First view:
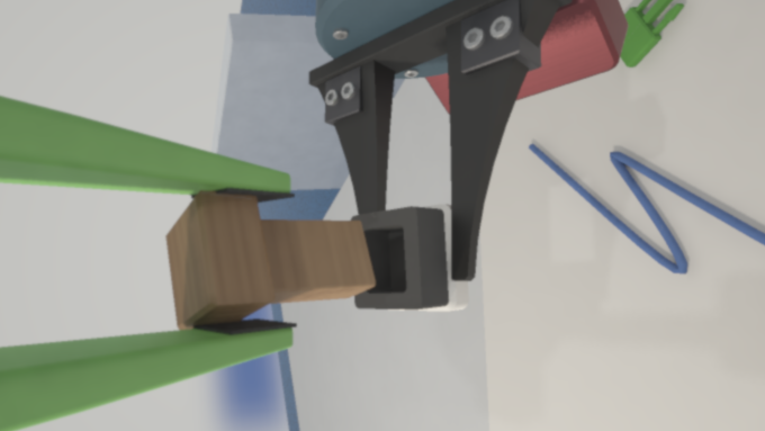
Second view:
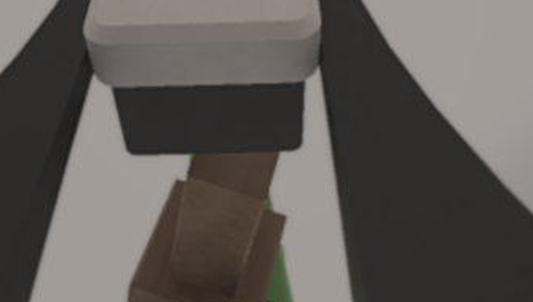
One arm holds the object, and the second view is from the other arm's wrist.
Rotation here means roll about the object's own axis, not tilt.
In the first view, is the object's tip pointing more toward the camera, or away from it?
Away

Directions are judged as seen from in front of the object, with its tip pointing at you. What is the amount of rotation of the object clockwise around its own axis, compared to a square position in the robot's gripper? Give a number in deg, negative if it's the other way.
+18

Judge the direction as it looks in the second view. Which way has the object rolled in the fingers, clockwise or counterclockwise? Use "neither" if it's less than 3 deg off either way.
Clockwise

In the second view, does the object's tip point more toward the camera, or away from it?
Toward

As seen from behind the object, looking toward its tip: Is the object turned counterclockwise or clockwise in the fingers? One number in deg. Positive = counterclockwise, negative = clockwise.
+18
